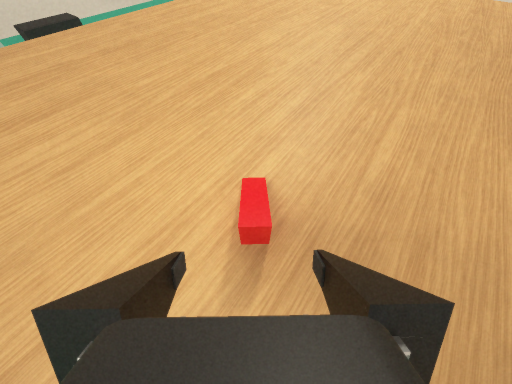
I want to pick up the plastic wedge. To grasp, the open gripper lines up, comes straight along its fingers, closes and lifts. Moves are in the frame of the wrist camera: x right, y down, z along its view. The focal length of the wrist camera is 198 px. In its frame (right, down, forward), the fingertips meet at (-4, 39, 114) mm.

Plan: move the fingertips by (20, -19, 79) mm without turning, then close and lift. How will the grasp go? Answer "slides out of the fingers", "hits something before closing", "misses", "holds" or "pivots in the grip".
holds

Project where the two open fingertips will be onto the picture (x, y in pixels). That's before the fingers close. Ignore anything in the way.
(235, 212) and (310, 212)

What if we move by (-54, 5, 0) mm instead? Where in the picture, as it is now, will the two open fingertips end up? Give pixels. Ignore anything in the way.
(92, 269) and (219, 267)

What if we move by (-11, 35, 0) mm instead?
(165, 321) and (292, 319)
